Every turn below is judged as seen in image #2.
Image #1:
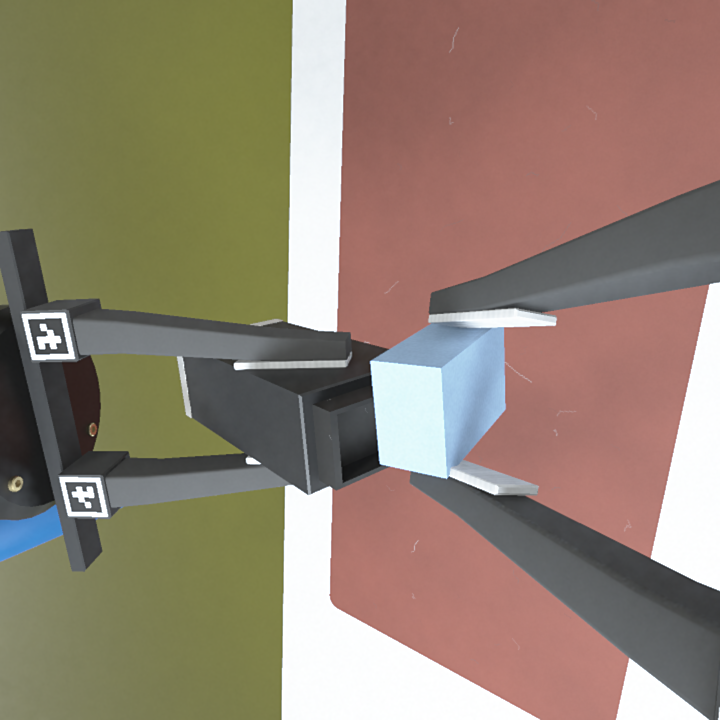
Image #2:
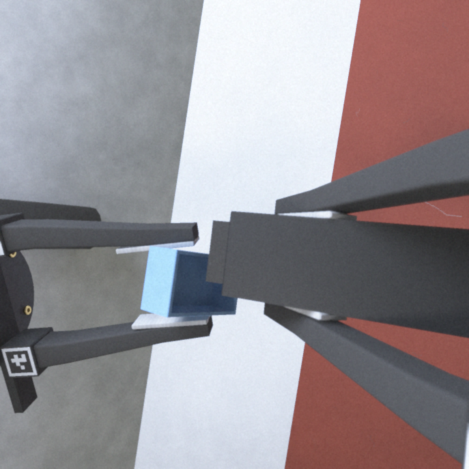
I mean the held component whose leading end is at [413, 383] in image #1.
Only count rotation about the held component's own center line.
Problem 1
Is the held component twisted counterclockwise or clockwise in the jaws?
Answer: clockwise
